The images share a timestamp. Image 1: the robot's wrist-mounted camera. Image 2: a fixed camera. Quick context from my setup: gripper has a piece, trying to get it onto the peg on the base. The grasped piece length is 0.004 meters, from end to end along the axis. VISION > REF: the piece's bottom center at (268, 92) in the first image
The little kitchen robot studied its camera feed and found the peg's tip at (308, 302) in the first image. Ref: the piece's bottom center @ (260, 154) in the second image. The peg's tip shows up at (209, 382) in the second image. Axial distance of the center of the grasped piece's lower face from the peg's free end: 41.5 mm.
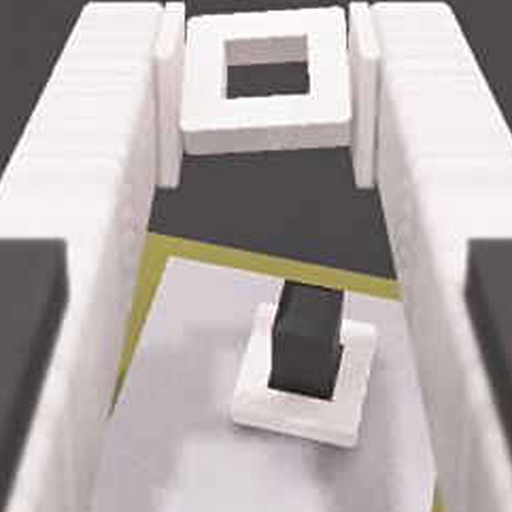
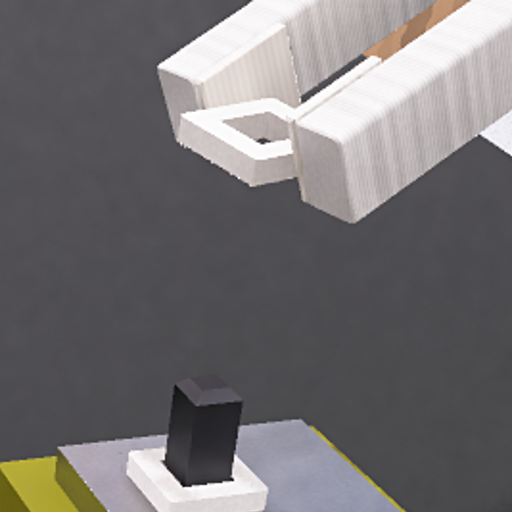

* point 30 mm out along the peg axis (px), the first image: (314, 166)
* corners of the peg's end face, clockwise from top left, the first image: (294, 284), (330, 291), (322, 321), (287, 314)
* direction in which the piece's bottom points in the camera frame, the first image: [0.09, 0.72, 0.69]
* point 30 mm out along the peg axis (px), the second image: (234, 213)
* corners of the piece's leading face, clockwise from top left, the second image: (174, 141), (267, 123), (346, 168), (251, 188)
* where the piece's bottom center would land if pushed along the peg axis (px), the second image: (223, 397)
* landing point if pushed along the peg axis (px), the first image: (268, 292)
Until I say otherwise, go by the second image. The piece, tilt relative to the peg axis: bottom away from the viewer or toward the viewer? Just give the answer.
away
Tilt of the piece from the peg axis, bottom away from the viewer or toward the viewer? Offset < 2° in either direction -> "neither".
away
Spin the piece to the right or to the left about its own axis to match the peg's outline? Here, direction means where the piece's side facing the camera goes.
left
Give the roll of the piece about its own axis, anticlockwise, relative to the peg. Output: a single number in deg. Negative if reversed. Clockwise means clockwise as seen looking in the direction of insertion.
+13
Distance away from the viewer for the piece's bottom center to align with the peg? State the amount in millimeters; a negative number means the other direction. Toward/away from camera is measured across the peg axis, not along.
+5.3
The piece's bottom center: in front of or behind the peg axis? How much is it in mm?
5.3 mm in front
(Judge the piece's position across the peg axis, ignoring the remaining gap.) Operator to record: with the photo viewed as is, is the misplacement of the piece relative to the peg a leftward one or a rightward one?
Rightward
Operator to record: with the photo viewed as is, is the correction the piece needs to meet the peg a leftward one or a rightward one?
Leftward
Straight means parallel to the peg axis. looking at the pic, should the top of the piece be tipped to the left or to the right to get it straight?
left
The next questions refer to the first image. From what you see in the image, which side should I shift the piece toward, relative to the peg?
The right
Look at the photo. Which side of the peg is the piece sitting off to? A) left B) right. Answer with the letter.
A
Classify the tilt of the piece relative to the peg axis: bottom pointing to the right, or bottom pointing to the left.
right
